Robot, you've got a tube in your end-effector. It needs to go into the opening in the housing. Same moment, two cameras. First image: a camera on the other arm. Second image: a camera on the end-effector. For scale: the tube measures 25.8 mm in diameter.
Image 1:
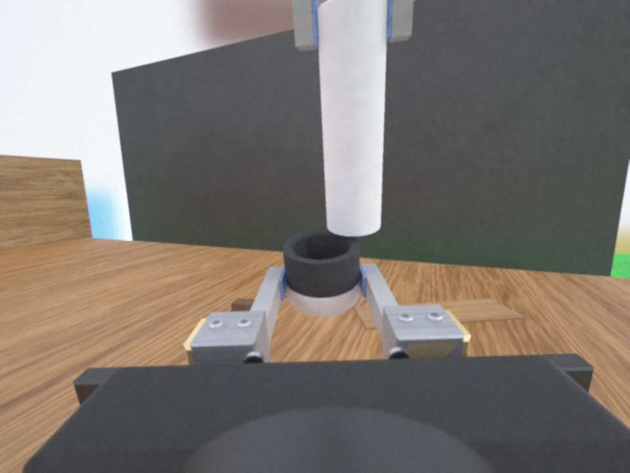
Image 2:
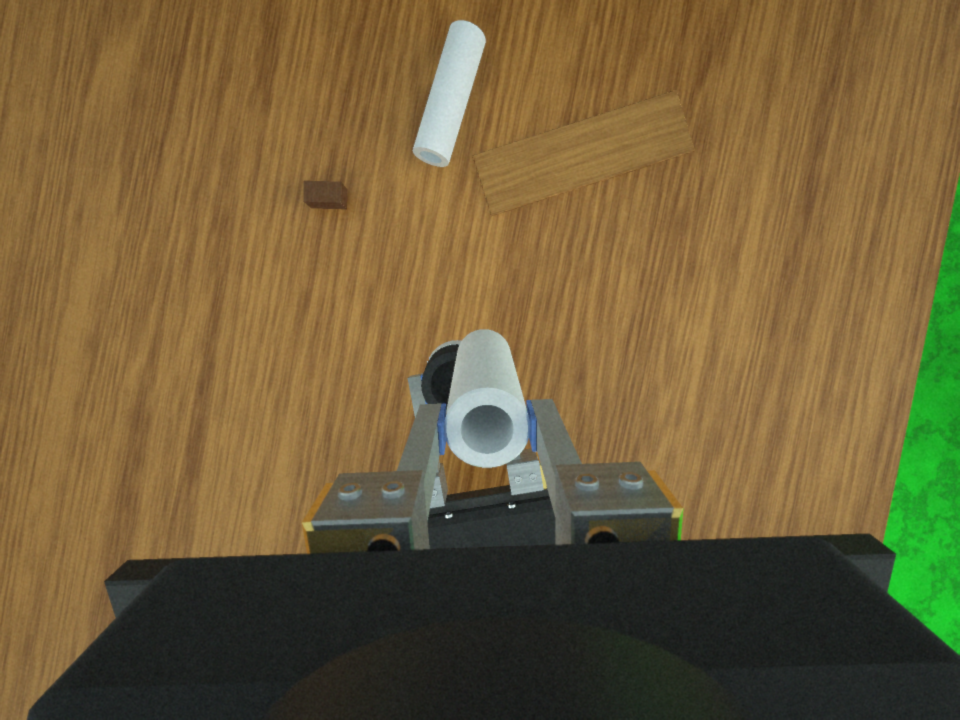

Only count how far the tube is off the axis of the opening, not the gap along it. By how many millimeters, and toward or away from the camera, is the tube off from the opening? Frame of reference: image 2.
16.8 mm toward the camera.
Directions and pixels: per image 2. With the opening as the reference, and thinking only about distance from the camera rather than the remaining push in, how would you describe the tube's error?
Closer to the camera than the target
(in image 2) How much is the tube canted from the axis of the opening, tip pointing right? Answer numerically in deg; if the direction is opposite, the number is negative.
0.8
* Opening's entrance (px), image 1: (321, 244)
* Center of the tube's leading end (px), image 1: (353, 225)
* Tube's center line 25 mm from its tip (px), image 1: (353, 174)
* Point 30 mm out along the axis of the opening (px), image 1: (318, 179)
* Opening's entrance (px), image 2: (456, 385)
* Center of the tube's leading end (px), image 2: (483, 355)
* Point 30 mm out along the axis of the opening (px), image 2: (454, 407)
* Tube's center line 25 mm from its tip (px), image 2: (484, 369)
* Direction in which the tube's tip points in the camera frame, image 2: [0.01, -0.26, 0.96]
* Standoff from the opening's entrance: 2.9 mm
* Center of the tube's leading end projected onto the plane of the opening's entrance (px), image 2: (483, 353)
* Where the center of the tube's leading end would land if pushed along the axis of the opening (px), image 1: (353, 230)
